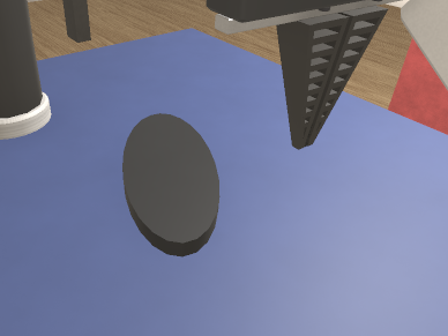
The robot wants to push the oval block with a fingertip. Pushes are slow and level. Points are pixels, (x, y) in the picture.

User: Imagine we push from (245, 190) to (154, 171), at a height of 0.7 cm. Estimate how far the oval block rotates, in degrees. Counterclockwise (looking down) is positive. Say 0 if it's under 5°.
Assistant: -15
